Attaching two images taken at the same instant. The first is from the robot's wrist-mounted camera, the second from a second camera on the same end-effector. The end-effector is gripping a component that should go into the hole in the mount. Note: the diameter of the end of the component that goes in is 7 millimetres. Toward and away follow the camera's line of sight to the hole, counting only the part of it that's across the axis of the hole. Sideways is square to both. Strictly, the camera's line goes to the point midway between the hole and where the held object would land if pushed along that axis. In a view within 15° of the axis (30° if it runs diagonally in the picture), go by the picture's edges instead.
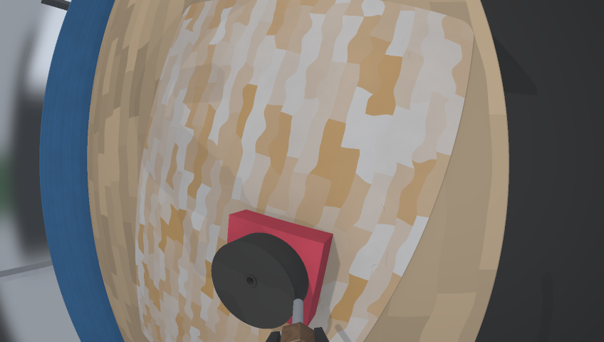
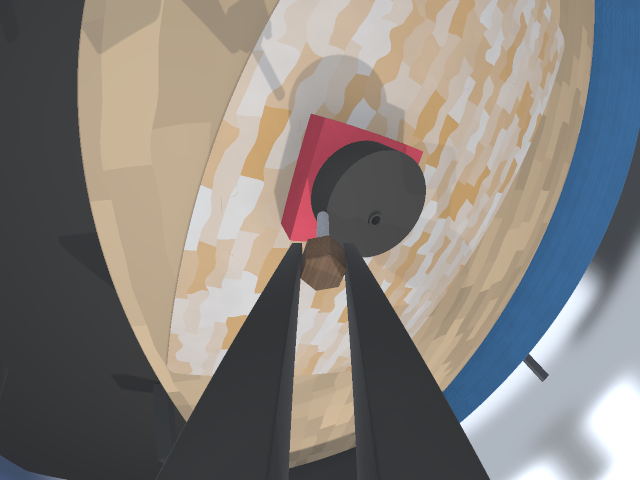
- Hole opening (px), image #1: (250, 280)
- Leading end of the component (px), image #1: (298, 302)
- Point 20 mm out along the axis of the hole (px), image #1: (235, 291)
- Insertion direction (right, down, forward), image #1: [0.37, -0.03, 0.93]
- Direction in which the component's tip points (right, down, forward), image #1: [0.00, 0.00, 1.00]
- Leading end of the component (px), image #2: (322, 216)
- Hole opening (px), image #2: (376, 220)
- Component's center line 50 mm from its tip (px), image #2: (322, 265)
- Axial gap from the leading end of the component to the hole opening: 4 mm
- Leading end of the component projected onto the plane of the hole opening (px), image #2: (320, 213)
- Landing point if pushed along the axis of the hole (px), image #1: (300, 300)
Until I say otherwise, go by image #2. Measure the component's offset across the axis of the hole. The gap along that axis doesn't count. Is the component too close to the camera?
Yes.
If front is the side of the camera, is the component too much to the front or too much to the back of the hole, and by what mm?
Too much to the front, 38 mm.
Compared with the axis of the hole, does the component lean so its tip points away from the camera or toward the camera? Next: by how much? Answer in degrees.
Away, 15.8°
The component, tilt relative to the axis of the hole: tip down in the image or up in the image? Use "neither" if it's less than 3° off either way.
Up
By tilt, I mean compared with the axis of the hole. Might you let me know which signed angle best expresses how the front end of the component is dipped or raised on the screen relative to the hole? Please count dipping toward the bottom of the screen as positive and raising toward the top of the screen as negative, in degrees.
-15.3°
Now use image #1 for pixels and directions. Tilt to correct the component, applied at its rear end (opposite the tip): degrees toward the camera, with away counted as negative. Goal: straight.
-15.8°
